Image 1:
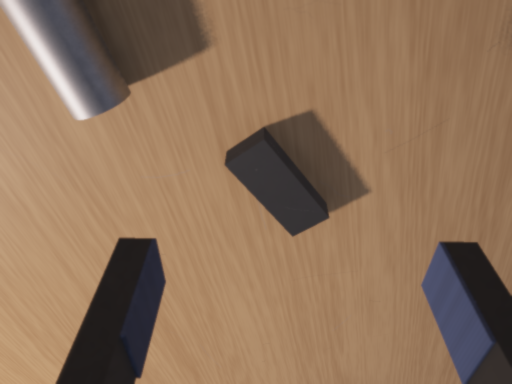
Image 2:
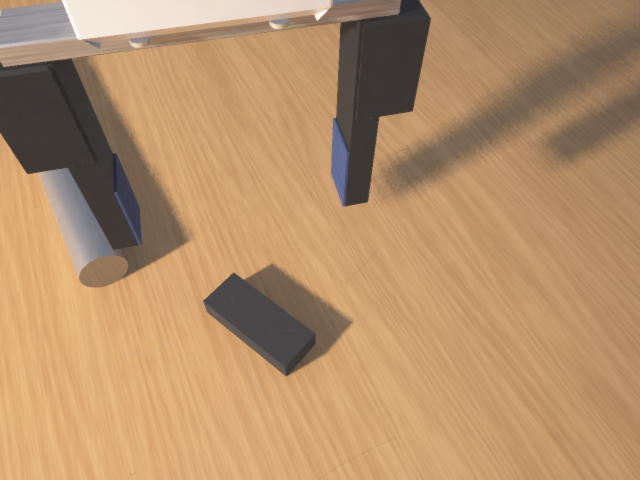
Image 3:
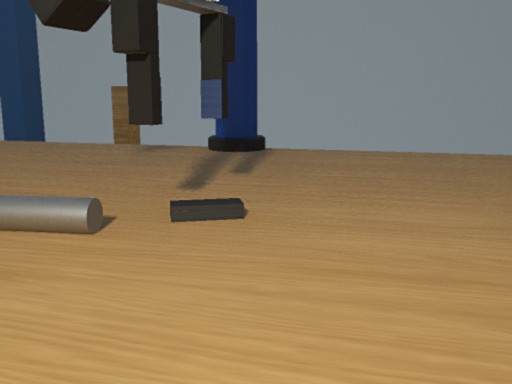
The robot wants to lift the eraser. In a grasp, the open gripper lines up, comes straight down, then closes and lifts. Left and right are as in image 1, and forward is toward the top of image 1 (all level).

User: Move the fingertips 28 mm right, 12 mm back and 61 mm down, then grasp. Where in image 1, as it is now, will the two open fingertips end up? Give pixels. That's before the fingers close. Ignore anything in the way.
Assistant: (260, 175) and (436, 177)

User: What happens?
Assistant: A finger hits the eraser on the way in.
